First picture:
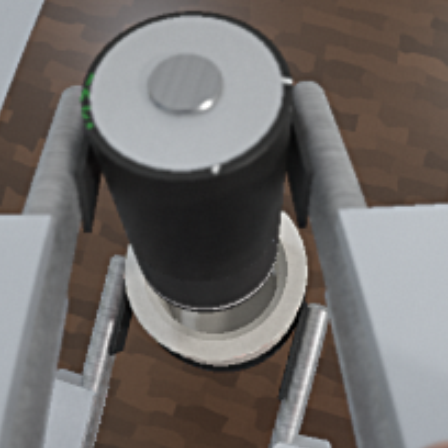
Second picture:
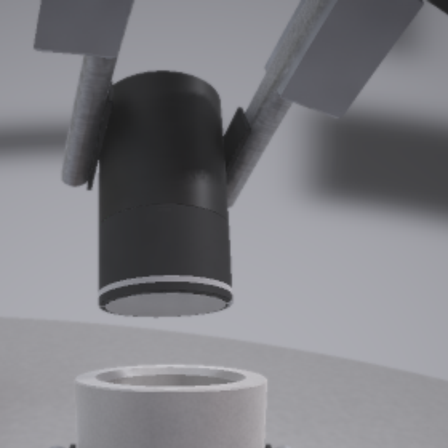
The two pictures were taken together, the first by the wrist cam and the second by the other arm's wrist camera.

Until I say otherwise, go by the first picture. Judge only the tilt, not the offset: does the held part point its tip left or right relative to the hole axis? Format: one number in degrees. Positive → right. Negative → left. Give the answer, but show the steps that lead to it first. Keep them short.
Tip at (207, 246)
50 mm back along its center line: (190, 126)
If it were straight, that would be at (182, 176)
The difference has a component of 7.1 px right
At about 6.07 px/mm, that's 7.1 / 6.07 = 1.2 mm
Its back end leans asin(1.2 / 50) = 1° that way, so its tip points left
Answer: -1
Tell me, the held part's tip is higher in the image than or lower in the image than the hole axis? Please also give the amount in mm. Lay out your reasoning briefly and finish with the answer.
Tip at (207, 246), hole at (214, 269)
Gap along the axis ≈ 17.1 mm
Pushed straight in, it lands at (212, 261)
Its miss has a component of 8.0 px up in the image
Scale that way ≈ 3.76 px/mm
Offset = 8.0 / 3.76 = 2.1 mm
Answer: higher, 2.1 mm
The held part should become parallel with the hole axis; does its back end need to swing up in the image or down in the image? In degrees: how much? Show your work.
Tip at (207, 246)
50 mm back along its center line: (190, 126)
If it were straight, that would be at (182, 176)
The difference has a component of 51.3 px up in the image
At about 5.67 px/mm, that's 51.3 / 5.67 = 9.0 mm
Its back end leans asin(9.0 / 50) = 10° that way, so its tip points down in the image
Answer: down, 10 degrees
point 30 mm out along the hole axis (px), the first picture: (205, 242)
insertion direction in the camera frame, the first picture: [0.09, 0.41, 0.91]
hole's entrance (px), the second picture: (170, 375)
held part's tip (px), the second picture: (165, 306)
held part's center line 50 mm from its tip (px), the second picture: (161, 134)
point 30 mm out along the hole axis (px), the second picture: (170, 254)
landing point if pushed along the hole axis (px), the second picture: (165, 374)
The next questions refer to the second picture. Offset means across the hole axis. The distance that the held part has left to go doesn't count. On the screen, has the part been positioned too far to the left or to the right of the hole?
It has been positioned too far to the left.
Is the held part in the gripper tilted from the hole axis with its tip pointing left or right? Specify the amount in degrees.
right, 1 degree
